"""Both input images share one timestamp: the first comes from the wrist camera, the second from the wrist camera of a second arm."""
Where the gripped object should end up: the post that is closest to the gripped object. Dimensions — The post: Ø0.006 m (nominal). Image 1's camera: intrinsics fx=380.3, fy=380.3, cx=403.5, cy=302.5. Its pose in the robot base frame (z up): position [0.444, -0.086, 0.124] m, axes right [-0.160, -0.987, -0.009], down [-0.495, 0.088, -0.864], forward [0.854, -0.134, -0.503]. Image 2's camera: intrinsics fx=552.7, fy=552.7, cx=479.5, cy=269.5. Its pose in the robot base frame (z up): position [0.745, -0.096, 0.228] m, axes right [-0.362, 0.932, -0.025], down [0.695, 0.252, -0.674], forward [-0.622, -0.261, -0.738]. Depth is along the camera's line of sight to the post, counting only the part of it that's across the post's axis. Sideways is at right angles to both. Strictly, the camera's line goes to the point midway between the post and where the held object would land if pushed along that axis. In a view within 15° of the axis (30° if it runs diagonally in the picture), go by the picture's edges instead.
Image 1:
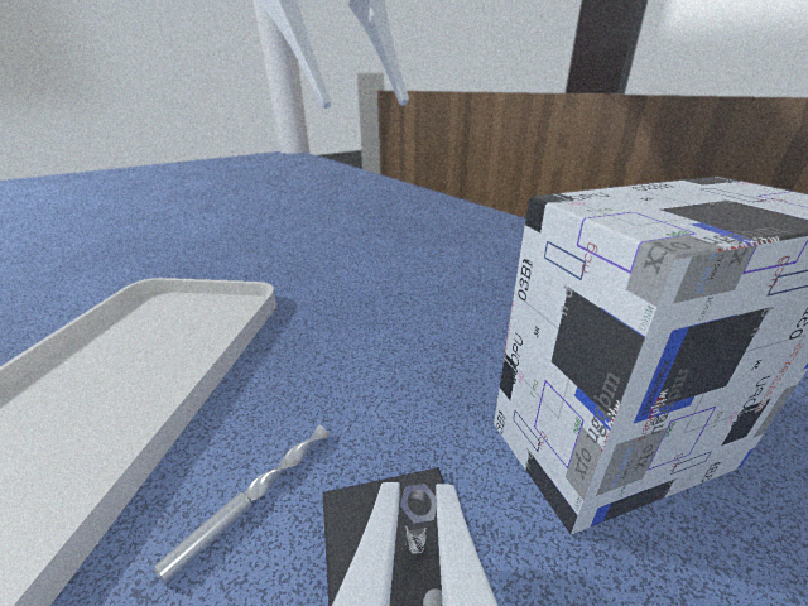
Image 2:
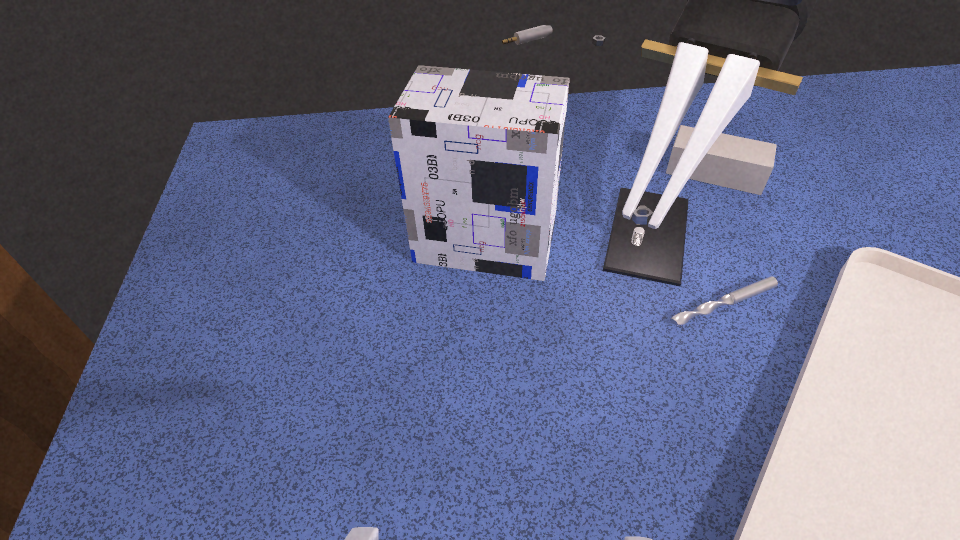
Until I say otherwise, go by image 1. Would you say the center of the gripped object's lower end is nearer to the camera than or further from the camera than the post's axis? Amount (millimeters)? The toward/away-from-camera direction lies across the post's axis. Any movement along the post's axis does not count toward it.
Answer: 0.0 mm
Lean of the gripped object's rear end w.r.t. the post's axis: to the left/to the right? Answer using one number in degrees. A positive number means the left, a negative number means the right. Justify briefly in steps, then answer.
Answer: Leading end at (415, 510)
10 mm back along its center line: (423, 494)
If it were straight, that would be at (415, 488)
The difference has a component of 8.0 px to the right
At about 3.81 px/mm, that's 8.0 / 3.81 = 2.1 mm
Its rear end leans asin(2.1 / 10) = 12° that way, so its leading end points to the left
Answer: -12
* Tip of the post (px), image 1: (416, 525)
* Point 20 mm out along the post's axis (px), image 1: (416, 482)
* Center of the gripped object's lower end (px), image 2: (642, 220)
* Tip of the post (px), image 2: (639, 230)
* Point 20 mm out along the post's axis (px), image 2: (646, 202)
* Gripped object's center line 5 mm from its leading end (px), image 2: (642, 212)
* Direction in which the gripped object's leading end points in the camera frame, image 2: [0.12, 0.82, 0.55]
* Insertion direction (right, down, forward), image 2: [0.02, 0.67, 0.74]
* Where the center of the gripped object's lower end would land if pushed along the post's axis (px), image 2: (639, 230)
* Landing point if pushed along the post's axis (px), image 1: (415, 525)
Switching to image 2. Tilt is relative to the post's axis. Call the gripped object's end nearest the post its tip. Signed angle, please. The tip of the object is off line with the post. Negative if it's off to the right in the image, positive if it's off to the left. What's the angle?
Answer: -10°
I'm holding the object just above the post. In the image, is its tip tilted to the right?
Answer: Yes
